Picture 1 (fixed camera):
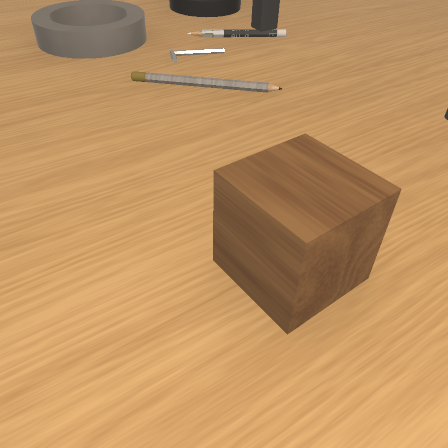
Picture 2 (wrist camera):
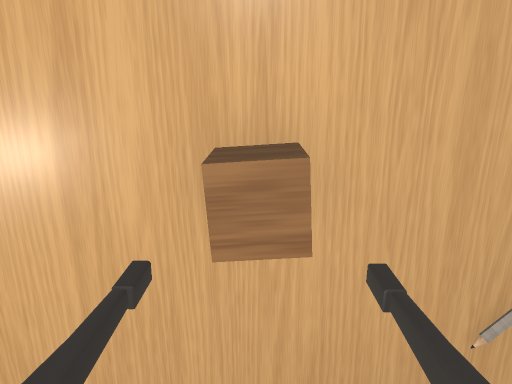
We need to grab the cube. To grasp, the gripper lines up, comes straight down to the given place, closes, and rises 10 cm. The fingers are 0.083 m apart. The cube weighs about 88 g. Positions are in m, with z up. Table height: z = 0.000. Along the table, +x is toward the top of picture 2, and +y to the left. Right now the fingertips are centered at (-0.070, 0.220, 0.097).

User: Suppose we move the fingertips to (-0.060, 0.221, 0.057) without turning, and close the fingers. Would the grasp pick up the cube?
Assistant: No.

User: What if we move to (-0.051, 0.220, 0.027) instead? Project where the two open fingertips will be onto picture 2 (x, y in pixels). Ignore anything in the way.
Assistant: (186, 180) and (333, 181)

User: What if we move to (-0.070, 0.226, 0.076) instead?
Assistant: (154, 247) and (340, 249)
